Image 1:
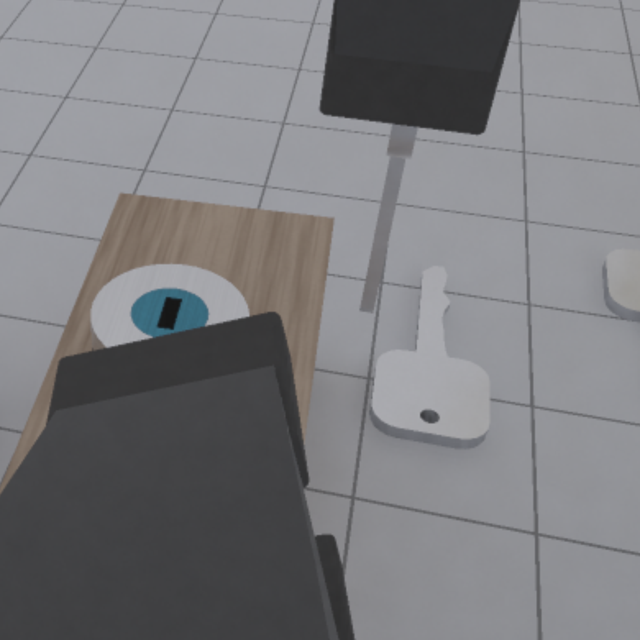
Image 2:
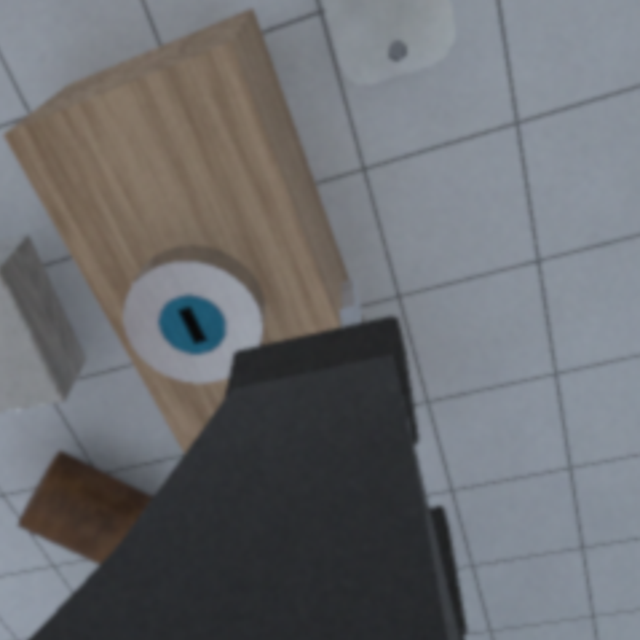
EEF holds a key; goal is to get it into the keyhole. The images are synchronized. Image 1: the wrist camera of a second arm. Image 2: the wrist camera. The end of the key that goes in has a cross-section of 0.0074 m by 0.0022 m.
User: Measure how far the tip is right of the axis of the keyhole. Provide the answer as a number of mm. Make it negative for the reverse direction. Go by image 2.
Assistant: 27.4
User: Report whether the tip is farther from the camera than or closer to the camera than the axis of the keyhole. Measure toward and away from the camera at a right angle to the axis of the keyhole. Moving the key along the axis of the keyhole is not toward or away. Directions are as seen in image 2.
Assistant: closer
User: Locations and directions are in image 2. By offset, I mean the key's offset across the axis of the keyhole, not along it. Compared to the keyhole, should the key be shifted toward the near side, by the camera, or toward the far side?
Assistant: Toward the far side, 16.9 mm.
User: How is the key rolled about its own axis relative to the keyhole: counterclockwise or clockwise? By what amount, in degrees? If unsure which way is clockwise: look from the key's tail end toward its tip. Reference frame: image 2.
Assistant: clockwise, 4°
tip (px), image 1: (366, 307)
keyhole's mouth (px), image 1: (169, 313)
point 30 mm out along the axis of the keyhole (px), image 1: (172, 163)
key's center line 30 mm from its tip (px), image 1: (399, 147)
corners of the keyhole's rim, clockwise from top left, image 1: (165, 296), (182, 299), (173, 330), (156, 327)
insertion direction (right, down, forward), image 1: [0.03, 0.72, 0.69]
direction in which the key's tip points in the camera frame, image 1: [0.03, 0.72, 0.69]
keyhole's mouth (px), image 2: (192, 325)
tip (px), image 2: (349, 286)
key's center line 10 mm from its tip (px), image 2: (350, 314)
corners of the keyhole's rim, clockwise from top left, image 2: (176, 310), (190, 305), (207, 340), (194, 344)
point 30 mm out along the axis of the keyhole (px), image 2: (161, 421)
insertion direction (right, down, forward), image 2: [0.07, -0.56, 0.83]
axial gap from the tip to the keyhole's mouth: 5.9 mm
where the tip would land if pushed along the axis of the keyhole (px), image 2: (349, 271)
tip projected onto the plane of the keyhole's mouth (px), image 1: (361, 334)
